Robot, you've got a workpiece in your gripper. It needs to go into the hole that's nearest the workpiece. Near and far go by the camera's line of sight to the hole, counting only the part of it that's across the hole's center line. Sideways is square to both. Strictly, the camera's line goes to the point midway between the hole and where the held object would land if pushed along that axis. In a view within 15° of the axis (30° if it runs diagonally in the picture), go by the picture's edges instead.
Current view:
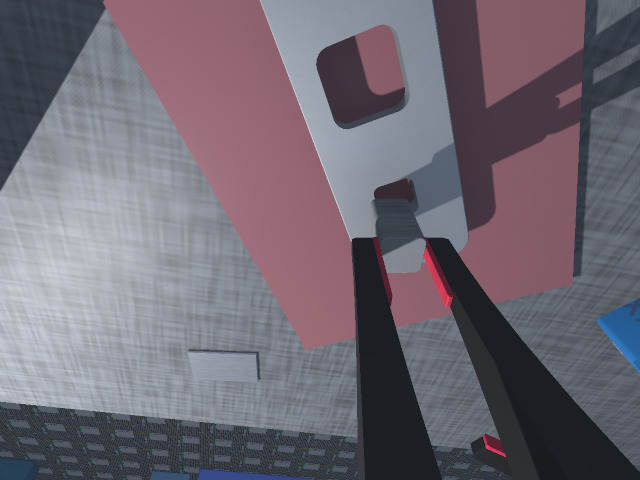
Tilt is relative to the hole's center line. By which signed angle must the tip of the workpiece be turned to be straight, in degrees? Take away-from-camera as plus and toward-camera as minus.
+2.7°

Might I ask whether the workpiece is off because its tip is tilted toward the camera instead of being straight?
Yes

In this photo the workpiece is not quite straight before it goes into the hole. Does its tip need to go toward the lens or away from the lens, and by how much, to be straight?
Away from the lens, 2.7°

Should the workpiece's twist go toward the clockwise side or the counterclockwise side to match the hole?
counterclockwise

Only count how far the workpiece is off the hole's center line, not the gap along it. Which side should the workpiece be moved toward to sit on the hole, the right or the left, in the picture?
right

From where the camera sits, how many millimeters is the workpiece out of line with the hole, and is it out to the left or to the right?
5.0 mm, to the left

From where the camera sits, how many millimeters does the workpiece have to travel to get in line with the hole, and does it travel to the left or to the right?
5.0 mm, to the right

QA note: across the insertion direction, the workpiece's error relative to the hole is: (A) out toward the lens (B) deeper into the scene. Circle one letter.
B

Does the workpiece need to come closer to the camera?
Yes.

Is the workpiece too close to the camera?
No.
